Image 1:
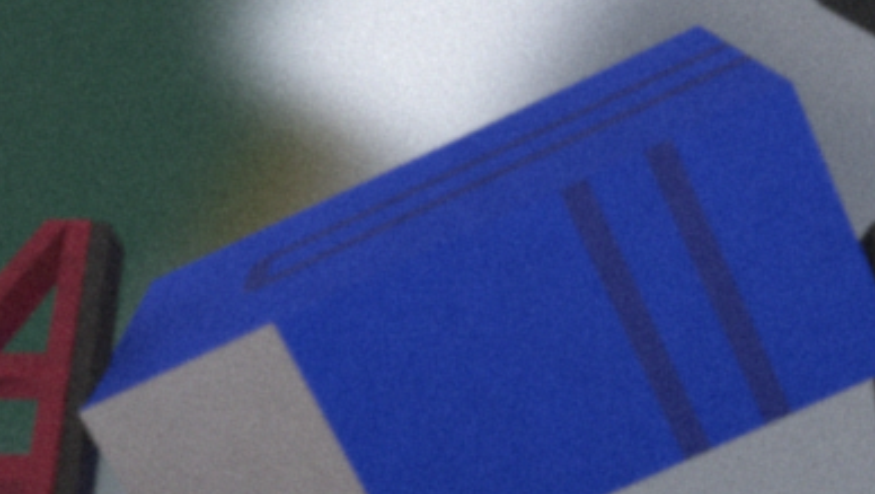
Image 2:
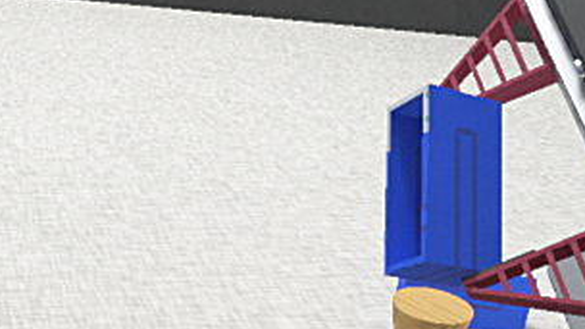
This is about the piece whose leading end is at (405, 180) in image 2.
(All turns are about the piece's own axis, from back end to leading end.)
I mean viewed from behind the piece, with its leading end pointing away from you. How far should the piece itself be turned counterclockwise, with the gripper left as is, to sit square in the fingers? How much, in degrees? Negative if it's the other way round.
-25.4
